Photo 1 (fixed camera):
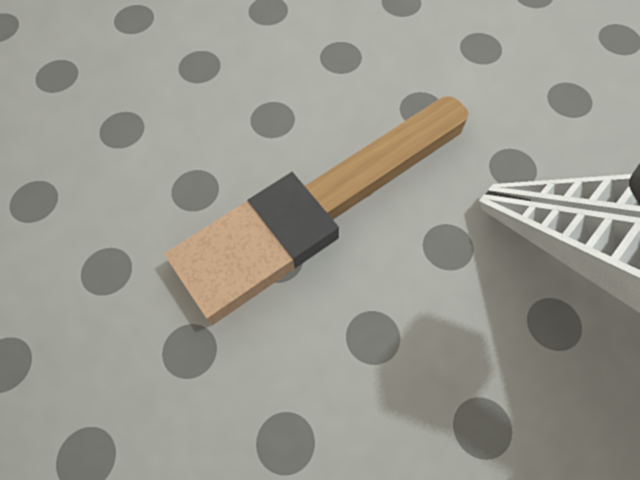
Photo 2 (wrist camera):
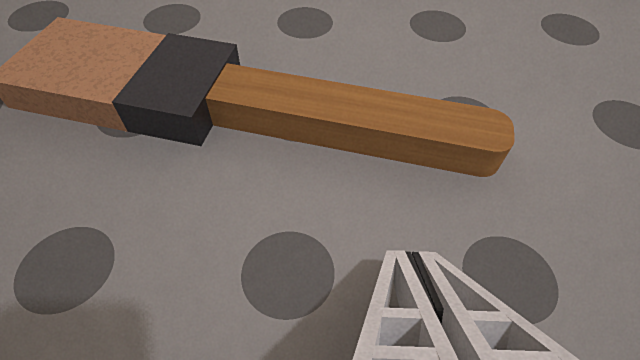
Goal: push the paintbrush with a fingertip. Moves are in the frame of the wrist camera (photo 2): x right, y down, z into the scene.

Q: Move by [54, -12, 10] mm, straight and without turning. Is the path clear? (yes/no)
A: yes

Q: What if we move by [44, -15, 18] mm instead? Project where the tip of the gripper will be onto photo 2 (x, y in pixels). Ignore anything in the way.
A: [547, 196]
